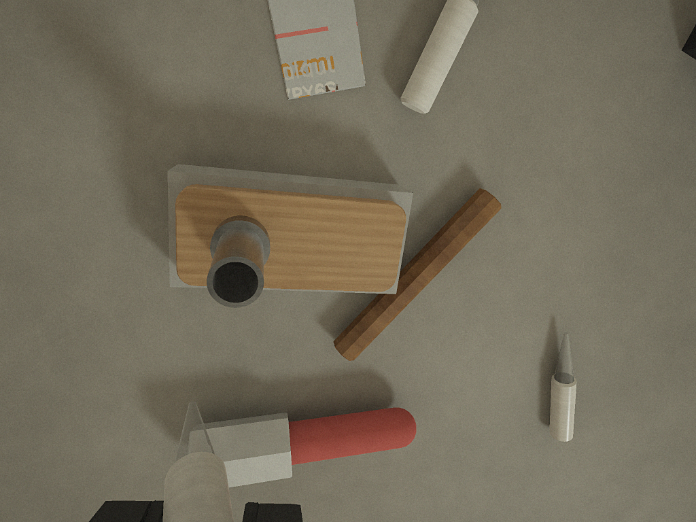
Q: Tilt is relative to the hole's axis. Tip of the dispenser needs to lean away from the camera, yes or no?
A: No

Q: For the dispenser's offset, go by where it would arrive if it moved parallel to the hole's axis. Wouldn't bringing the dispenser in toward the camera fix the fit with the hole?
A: Yes

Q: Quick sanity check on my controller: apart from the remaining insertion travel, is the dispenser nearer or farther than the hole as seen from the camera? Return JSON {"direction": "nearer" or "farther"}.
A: {"direction": "farther"}

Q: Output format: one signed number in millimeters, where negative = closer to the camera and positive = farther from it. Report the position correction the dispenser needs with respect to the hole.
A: -30.2

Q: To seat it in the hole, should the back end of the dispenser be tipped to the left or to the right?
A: left

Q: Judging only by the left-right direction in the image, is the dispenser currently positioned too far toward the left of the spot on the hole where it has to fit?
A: Yes
